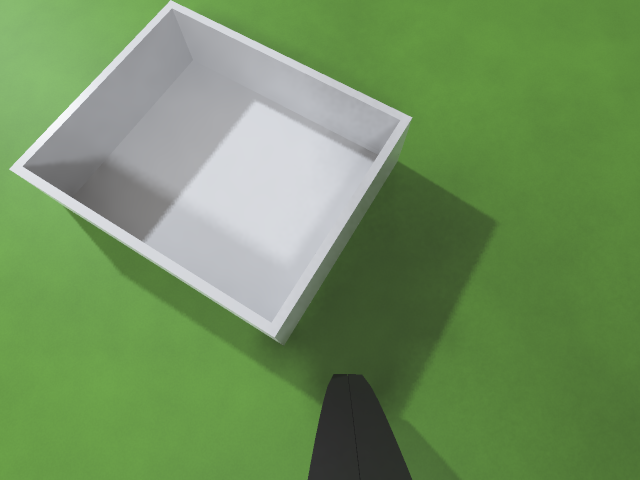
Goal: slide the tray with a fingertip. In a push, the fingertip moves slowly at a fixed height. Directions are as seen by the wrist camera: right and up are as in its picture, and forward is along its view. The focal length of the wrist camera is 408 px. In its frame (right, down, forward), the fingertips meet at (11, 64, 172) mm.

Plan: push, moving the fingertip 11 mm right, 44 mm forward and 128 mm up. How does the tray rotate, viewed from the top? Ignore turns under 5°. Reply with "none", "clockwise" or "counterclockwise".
counterclockwise

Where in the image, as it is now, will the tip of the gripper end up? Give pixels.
(362, 119)

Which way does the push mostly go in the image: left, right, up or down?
up
